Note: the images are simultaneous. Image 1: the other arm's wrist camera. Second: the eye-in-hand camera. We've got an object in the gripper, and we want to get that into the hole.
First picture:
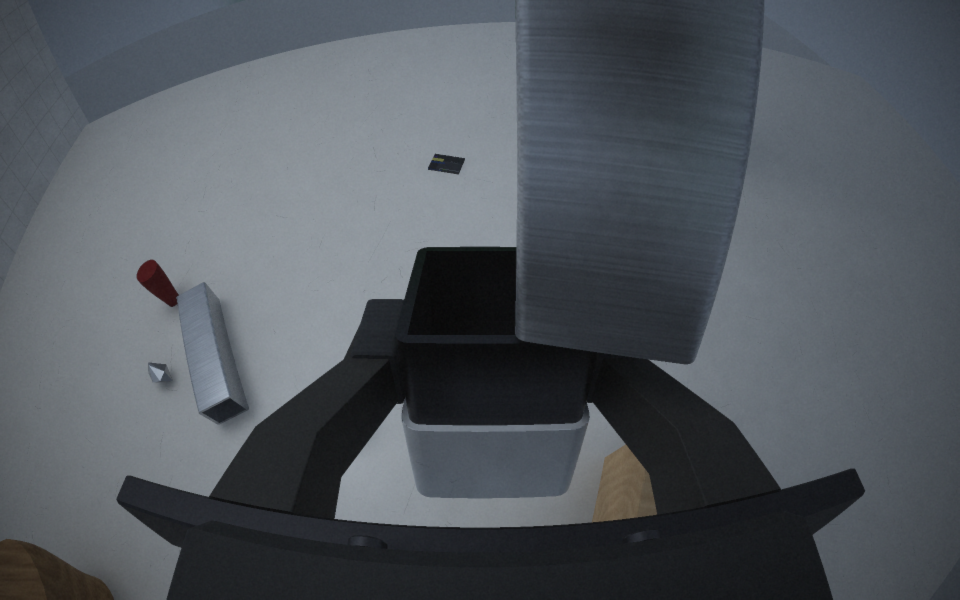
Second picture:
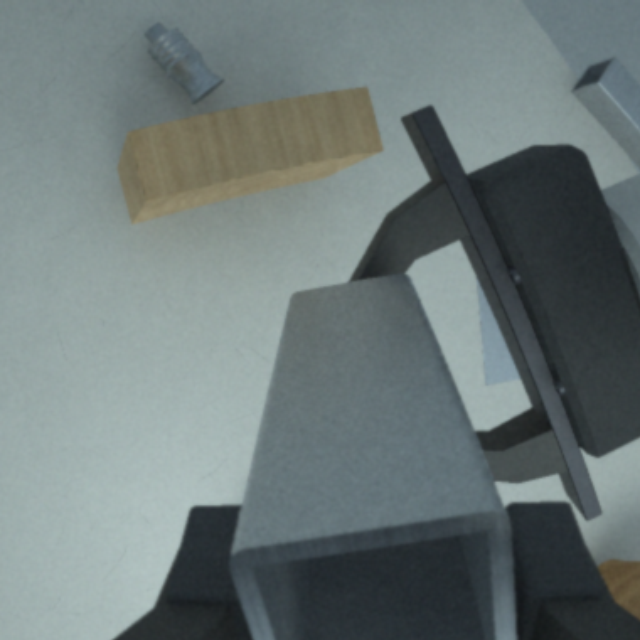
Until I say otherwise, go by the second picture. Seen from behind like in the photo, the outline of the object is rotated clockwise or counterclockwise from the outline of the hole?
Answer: clockwise
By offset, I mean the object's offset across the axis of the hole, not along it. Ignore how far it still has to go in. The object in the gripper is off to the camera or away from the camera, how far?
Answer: To the camera, 22.3 mm.
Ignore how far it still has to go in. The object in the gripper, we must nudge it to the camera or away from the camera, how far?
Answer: Away from the camera, 22.3 mm.
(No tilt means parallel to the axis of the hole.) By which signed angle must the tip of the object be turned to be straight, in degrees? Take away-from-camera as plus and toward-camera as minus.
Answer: +2°
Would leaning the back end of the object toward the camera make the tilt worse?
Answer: No
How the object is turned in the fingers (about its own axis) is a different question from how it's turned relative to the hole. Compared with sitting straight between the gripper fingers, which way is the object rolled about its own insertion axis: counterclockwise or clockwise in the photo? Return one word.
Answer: counterclockwise
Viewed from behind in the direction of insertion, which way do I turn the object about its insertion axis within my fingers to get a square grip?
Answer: Clockwise
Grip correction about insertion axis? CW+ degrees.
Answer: +9°
